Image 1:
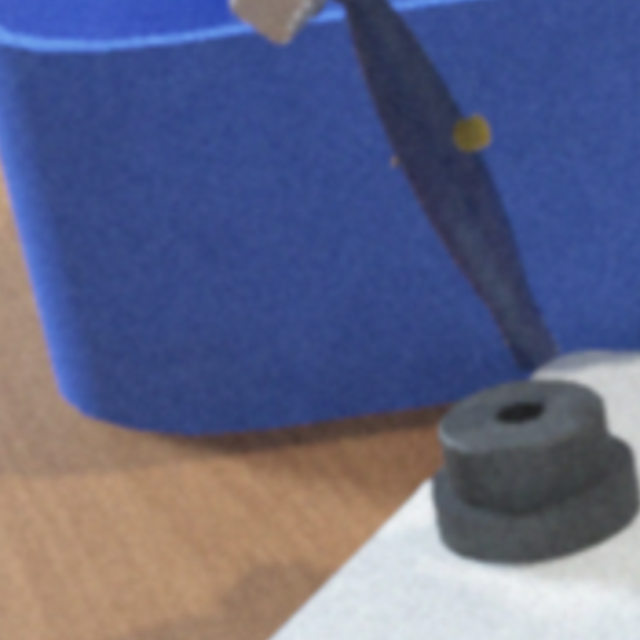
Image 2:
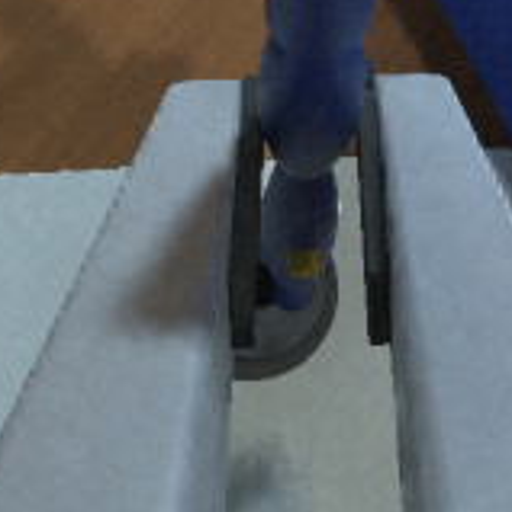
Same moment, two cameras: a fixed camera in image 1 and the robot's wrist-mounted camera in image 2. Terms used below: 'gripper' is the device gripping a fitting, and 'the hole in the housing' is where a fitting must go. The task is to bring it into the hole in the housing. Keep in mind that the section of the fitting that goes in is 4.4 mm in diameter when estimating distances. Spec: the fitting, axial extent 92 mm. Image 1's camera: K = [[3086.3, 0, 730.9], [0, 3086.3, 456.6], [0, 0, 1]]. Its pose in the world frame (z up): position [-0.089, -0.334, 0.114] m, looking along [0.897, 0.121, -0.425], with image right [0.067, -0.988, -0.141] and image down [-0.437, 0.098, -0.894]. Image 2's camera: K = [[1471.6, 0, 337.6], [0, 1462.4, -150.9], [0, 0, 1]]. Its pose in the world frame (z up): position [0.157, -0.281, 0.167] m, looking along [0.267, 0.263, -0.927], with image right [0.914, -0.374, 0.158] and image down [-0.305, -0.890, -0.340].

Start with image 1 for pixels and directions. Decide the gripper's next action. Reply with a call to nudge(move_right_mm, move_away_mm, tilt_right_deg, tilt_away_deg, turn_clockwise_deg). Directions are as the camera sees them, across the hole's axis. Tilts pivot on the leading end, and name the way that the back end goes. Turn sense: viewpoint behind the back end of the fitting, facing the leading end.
nudge(-2.7, -2.3, 15, -3, 0)
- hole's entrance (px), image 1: [520, 412]
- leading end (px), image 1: [539, 360]
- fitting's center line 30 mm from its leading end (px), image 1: [404, 85]
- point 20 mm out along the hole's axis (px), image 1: [484, 220]
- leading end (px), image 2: [293, 292]
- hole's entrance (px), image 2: [258, 285]
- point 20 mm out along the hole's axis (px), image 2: [280, 273]
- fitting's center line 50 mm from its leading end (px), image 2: [309, 107]
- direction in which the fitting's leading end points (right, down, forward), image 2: [-0.05, 0.56, 0.83]
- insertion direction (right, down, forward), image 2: [-0.16, 0.34, 0.93]
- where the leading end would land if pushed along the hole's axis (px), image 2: [288, 295]
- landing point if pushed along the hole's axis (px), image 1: [546, 398]

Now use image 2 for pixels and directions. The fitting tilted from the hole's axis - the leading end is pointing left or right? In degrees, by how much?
right, 5.8°

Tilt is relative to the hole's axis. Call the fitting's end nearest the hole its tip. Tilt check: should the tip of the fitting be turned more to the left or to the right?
left

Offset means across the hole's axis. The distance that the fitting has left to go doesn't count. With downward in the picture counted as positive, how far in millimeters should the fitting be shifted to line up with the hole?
-1.0 mm

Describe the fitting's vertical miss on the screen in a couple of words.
Too far down
